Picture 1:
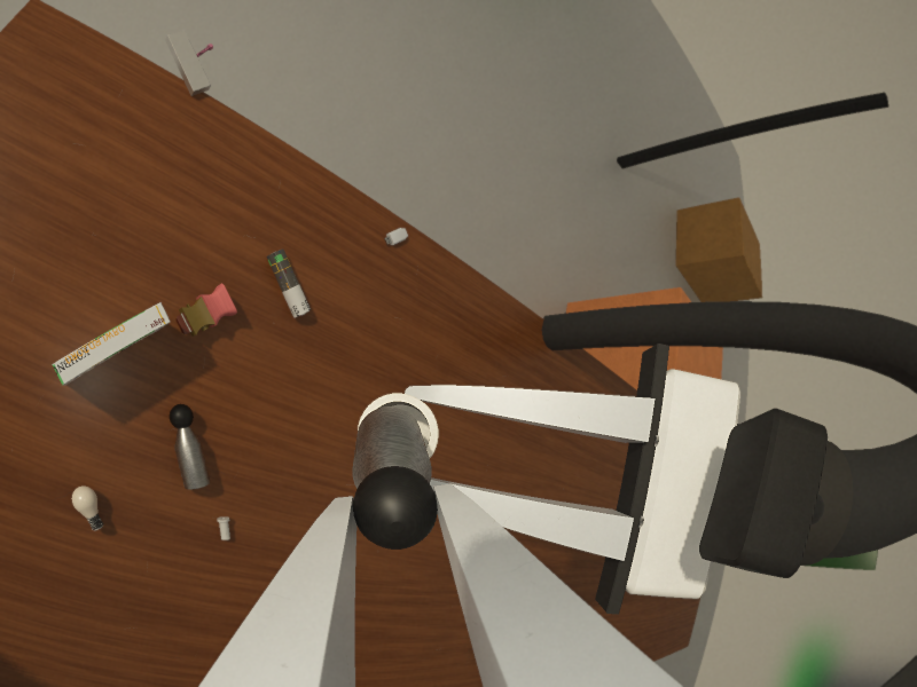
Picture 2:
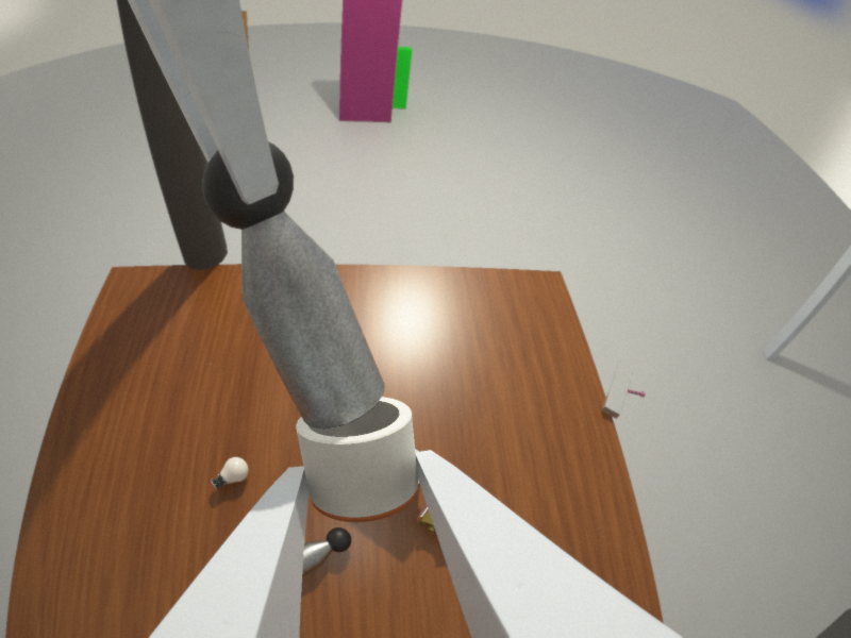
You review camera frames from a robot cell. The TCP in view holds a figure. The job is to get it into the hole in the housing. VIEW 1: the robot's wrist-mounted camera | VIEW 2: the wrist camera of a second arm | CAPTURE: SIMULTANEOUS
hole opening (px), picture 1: [397, 433]
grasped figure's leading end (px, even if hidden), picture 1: [389, 437]
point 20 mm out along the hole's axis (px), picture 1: [394, 433]
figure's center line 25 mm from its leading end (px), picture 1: [391, 460]
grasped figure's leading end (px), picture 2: [343, 401]
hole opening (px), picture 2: [353, 416]
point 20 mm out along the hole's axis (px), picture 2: [343, 344]
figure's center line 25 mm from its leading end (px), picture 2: [305, 320]
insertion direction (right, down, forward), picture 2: [0.08, 0.98, 0.20]
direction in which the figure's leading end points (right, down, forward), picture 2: [0.31, 0.87, 0.39]
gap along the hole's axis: 3.7 mm
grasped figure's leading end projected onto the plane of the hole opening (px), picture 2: [345, 414]
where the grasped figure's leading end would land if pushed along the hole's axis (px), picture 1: [390, 437]
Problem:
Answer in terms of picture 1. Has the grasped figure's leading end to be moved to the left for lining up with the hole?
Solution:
no
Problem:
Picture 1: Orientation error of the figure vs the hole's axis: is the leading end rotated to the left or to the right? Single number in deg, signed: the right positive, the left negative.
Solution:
-6
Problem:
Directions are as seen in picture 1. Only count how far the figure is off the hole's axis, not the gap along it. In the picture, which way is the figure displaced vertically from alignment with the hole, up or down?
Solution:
Down
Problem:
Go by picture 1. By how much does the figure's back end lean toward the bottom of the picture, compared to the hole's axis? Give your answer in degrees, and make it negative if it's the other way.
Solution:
17
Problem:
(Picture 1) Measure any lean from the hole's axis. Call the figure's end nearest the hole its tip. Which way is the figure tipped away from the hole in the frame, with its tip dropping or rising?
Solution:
rising
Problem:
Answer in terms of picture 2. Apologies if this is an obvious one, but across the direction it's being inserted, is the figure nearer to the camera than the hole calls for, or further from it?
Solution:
further
